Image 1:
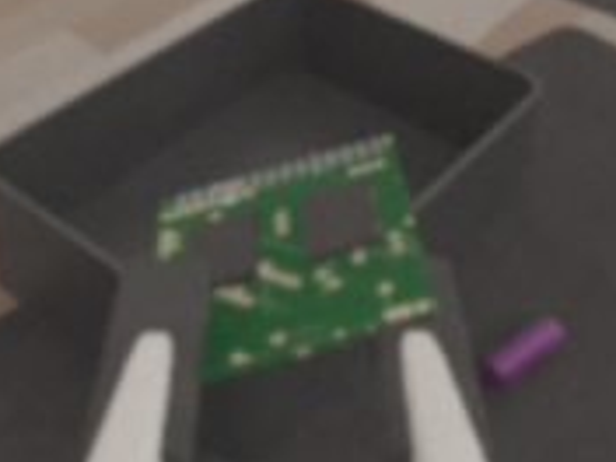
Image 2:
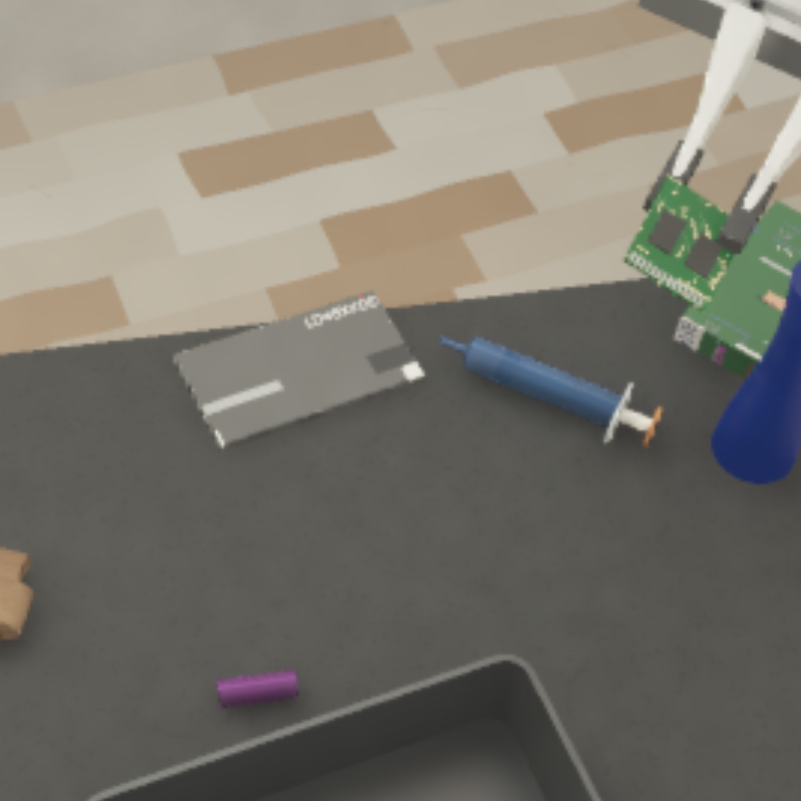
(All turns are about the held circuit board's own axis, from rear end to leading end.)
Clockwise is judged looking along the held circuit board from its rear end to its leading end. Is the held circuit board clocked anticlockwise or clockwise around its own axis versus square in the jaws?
anticlockwise
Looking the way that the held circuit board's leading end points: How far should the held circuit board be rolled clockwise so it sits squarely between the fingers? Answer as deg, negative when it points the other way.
17.3
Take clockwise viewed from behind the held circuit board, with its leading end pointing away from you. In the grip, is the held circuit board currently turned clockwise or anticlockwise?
anticlockwise
